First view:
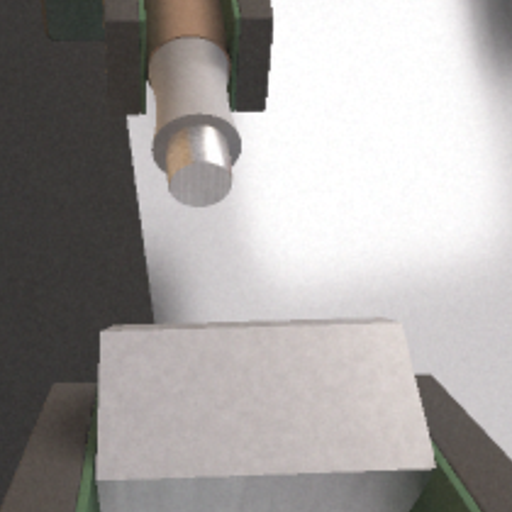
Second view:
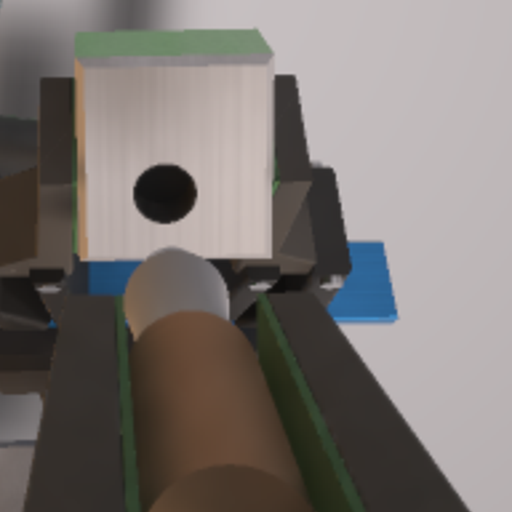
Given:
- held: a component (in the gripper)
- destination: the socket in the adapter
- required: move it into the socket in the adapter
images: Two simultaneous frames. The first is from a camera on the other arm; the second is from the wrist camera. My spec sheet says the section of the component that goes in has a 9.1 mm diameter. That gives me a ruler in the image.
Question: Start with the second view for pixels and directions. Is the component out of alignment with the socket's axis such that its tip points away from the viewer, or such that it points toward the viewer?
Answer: Away
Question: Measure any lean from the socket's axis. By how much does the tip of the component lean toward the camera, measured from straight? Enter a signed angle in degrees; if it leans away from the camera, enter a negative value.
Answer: -9°
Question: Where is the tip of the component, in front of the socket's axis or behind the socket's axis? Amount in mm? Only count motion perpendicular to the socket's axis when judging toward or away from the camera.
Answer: 1 mm in front
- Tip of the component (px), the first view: (200,185)
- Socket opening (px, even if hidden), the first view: (227,366)
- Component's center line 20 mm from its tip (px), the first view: (191,95)
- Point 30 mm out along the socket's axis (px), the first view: (209,161)
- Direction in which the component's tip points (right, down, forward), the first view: [0.05, 0.58, -0.81]
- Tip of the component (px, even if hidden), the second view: (171,279)
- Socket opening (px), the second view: (165,193)
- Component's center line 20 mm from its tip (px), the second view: (186,348)
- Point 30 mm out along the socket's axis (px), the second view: (185,297)
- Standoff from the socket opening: 26 mm
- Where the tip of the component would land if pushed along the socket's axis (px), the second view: (155,192)
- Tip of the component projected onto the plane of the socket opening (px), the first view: (214,368)
